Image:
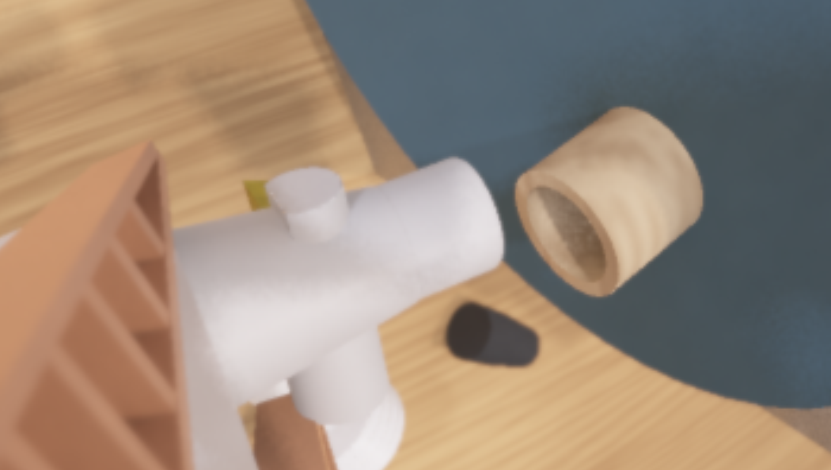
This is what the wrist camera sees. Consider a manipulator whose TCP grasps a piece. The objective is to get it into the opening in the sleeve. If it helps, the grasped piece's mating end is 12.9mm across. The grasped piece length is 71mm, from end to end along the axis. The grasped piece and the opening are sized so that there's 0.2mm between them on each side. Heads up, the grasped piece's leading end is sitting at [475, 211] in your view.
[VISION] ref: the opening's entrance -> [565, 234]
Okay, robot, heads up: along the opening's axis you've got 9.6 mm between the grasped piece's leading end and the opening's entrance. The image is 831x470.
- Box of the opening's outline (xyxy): [527, 186, 606, 282]
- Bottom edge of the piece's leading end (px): [498, 263]
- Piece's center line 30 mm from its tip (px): [219, 312]
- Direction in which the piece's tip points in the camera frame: [0.93, -0.36, 0.06]
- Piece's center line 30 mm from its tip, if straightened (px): [252, 370]
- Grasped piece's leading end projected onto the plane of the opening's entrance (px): [537, 166]
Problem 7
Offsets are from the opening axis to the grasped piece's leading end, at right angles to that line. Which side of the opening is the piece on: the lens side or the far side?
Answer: the lens side
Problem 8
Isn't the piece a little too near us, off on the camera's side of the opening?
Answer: Yes
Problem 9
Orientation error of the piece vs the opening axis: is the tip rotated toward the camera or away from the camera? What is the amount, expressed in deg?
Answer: Toward, 4°
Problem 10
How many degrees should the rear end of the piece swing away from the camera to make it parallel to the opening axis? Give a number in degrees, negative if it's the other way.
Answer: -4
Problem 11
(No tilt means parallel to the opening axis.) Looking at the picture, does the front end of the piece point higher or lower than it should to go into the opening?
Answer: lower
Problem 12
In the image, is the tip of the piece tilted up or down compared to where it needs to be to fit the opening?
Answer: down
